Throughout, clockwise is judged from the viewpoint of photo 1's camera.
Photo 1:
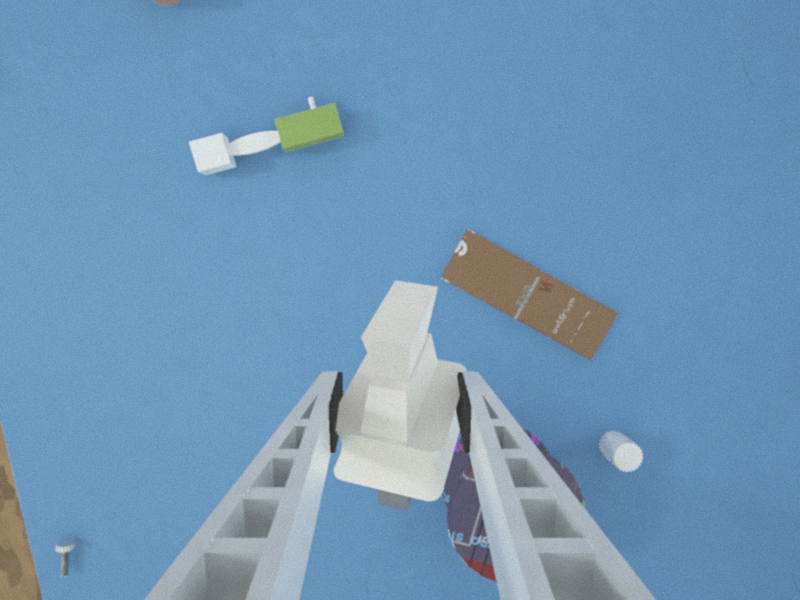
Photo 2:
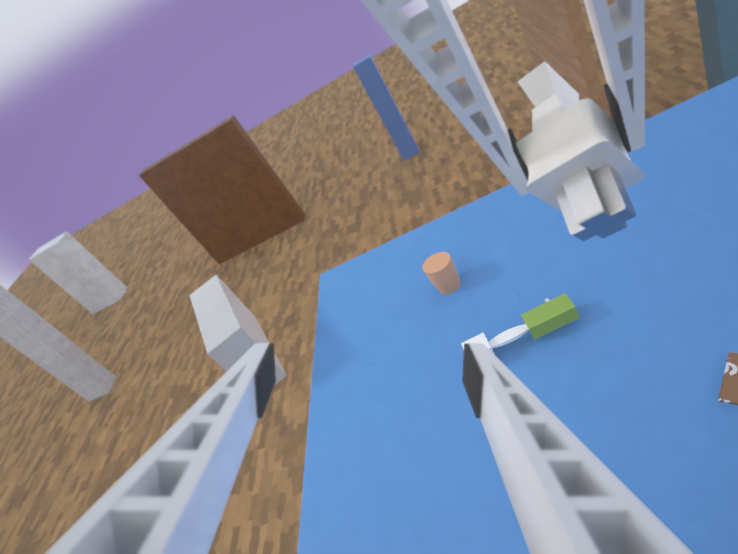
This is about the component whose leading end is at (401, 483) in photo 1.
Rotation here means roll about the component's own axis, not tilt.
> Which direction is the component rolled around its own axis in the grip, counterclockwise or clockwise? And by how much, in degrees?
16.5 degrees clockwise
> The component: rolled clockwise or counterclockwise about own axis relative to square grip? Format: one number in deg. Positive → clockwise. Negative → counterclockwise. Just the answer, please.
16.5
